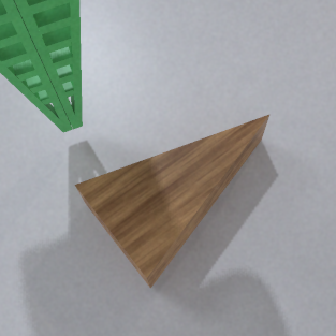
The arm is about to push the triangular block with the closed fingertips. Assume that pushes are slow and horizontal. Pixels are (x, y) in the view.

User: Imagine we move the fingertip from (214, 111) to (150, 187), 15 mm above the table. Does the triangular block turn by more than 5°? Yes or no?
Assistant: No
